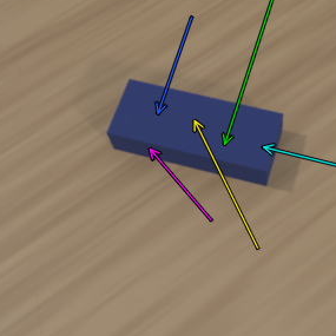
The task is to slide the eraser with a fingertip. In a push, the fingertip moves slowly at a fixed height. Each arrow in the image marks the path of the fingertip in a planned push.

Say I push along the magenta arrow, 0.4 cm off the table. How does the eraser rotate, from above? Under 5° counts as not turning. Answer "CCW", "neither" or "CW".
CW
